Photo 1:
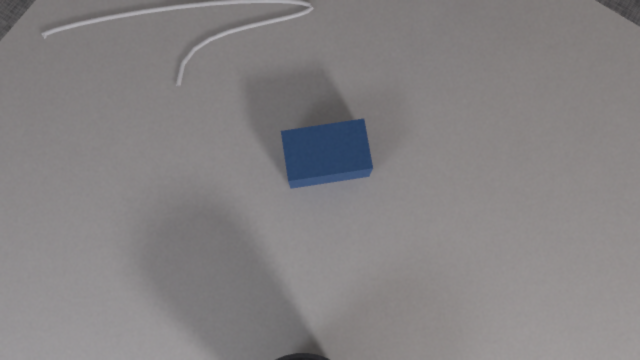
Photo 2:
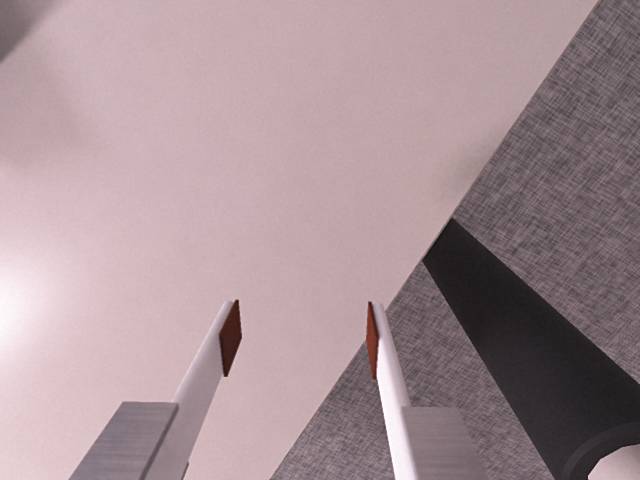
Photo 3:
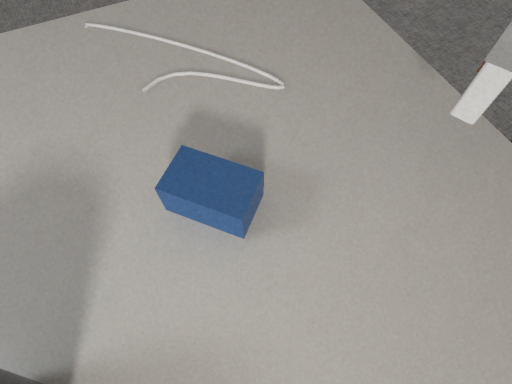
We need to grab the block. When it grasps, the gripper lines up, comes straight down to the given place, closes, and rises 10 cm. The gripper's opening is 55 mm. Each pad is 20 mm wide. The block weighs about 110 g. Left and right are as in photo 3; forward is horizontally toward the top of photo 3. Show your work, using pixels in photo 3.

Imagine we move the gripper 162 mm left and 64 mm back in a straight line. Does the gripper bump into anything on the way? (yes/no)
Path of the gripper's tip: (475, 95) to (281, 160)
Height above the table: 55 mm to 55 mm
Nothing is in the way.
Answer: no
